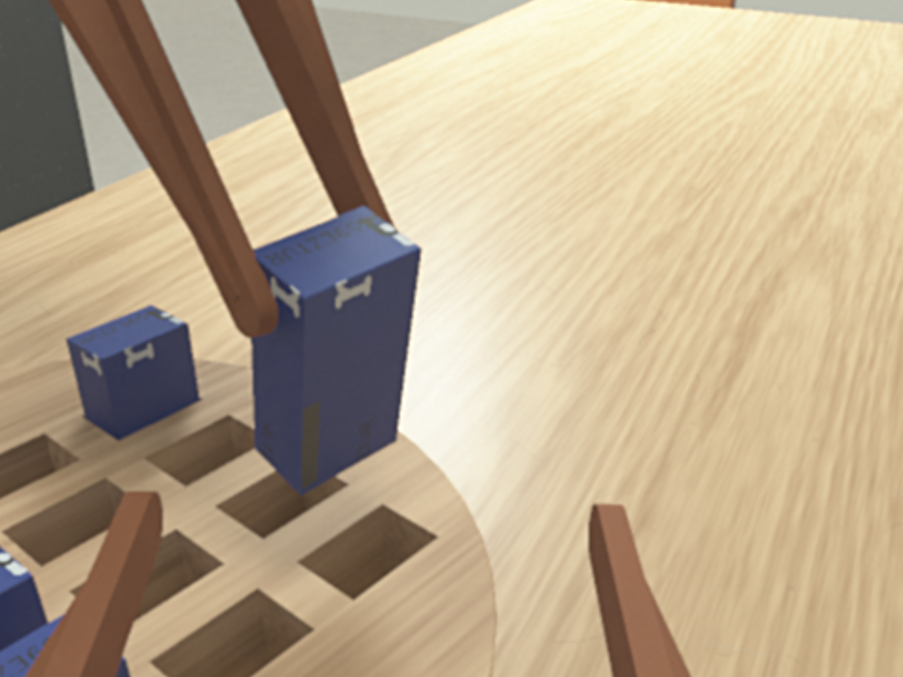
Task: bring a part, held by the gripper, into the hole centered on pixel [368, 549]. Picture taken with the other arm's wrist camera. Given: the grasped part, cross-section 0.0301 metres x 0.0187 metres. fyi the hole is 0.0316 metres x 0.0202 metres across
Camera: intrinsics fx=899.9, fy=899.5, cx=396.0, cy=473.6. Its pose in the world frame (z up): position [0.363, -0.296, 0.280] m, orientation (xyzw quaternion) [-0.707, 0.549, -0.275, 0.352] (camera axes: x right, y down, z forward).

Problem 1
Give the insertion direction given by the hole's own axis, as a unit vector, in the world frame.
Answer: [0.00, 0.00, -1.00]

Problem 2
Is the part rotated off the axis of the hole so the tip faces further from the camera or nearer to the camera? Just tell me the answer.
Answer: Further

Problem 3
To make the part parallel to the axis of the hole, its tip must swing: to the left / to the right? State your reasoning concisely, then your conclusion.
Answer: Tip at (326, 446)
50 mm back along its center line: (334, 280)
If it were straight, that would be at (316, 256)
The difference has a component of 18.1 px to the right
At about 4.74 px/mm, that's 18.1 / 4.74 = 3.8 mm
Its top leans asin(3.8 / 50) = 4° that way, so its tip points to the left
Answer: Right

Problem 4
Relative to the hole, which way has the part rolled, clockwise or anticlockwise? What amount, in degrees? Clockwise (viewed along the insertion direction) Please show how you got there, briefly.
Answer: Across its tip, its midline runs from (277, 472) to (372, 420)
Matched to the hole, that would run from (281, 476) to (368, 417)
So it's rolled about 6° clockwise
Answer: Clockwise, 6°

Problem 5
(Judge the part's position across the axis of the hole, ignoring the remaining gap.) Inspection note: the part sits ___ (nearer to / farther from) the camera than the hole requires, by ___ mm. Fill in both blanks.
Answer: Farther from, 11.8 mm

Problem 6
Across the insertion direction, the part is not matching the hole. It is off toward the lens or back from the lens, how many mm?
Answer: Back from the lens, 11.8 mm.

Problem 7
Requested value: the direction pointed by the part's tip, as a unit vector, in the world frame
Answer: [0.16, 0.13, -0.98]

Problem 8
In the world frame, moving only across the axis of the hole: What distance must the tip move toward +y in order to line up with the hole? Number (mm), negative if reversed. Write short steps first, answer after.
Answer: Move to the right ≈ 9.6 mm, along [0.31, -0.95, 0.00]
Move further from the camera ≈ -11.8 mm, along [0.95, 0.31, 0.00]
y: 9.6 × -0.95 + -11.8 × 0.31 = -12.8 mm
Answer: -12.8
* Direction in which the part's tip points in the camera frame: [-0.09, 0.67, 0.74]
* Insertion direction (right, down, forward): [0.00, 0.80, 0.60]
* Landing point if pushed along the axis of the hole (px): (330, 521)
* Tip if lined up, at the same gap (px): (367, 472)
